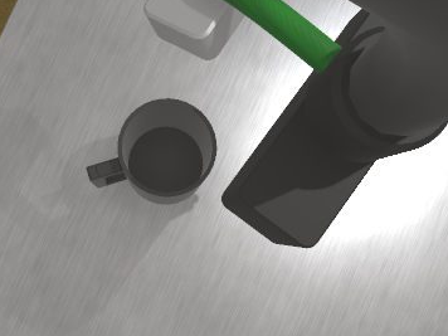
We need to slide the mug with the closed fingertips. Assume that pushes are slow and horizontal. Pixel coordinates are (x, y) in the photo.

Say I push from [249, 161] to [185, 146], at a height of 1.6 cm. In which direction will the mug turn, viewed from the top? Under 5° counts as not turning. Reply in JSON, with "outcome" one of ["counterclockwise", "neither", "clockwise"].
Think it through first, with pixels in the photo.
In the photo, it goes mostly left.
The center of mass is at [159, 159].
The push's line passes above the center of mass.
Pushing left, above the center of mass, turns it counterclockwise.
Answer: {"outcome": "counterclockwise"}
